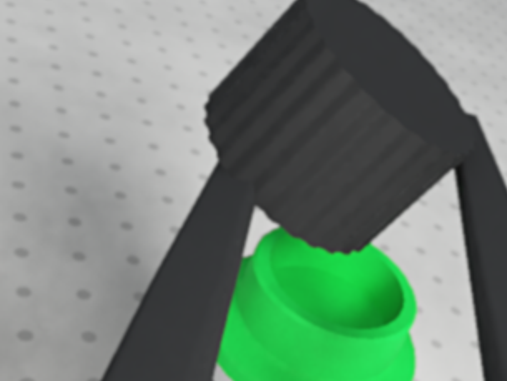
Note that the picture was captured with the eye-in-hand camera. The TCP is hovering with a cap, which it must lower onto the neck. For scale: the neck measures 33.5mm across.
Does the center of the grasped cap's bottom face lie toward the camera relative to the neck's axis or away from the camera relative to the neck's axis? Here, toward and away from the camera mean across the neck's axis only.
away

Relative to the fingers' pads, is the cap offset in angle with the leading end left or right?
left

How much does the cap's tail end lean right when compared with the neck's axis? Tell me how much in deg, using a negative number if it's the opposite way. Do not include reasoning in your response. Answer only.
20.0

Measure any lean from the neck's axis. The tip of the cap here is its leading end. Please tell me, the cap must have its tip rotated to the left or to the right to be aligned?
To the right.
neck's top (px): [338, 276]
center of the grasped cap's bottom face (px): [292, 166]
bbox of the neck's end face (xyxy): [257, 222, 415, 338]
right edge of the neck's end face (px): [414, 311]
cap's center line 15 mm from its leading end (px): [346, 112]
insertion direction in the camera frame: [-0.37, 0.83, 0.42]
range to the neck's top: 16.6 cm
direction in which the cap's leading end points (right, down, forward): [-0.67, 0.65, 0.35]
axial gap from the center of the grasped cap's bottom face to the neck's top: 17 mm
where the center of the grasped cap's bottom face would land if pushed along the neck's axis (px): [261, 239]
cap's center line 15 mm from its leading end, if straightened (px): [321, 97]
